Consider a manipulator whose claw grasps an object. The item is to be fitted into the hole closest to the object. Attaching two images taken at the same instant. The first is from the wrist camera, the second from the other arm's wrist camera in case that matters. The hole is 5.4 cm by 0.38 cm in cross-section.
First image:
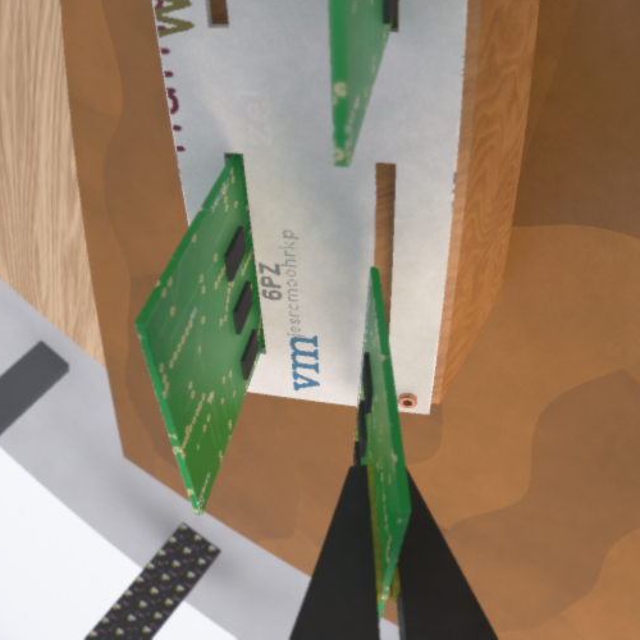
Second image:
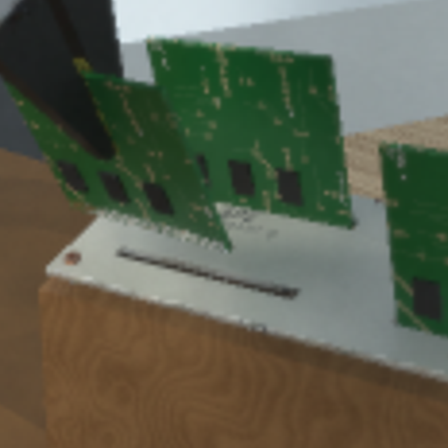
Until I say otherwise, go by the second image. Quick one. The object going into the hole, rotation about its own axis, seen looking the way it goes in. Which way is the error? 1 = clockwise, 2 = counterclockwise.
1

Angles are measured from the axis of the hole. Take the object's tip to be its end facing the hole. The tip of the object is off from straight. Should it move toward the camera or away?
toward

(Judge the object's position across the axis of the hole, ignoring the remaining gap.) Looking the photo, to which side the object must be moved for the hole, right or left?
Right

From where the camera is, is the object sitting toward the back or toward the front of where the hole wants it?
back

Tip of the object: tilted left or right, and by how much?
Right by 8°
